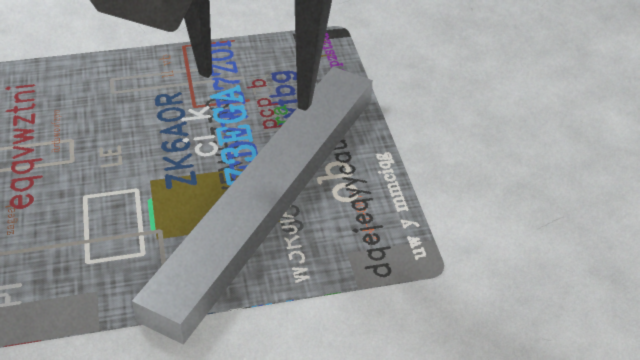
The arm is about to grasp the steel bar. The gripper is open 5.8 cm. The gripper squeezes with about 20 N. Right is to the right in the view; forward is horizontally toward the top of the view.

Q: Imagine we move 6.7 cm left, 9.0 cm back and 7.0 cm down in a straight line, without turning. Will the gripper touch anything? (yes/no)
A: yes
